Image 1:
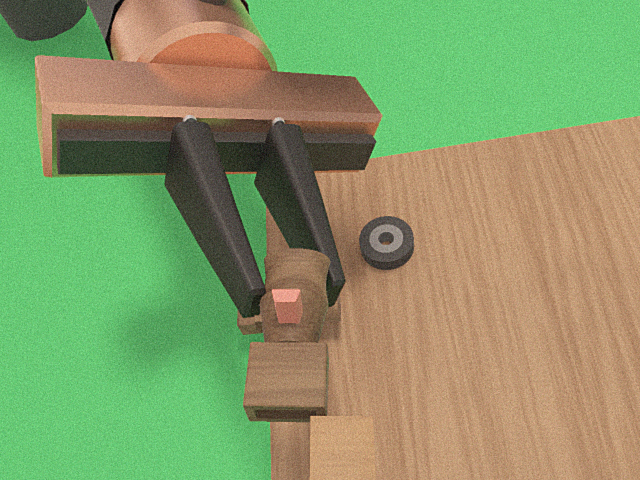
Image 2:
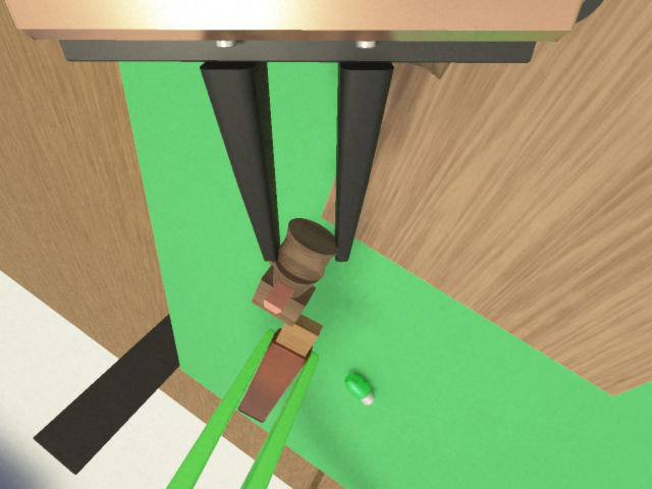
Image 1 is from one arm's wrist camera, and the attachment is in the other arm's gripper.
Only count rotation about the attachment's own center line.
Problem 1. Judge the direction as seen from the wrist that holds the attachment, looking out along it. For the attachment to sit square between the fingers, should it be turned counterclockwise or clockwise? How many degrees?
23 degrees counterclockwise
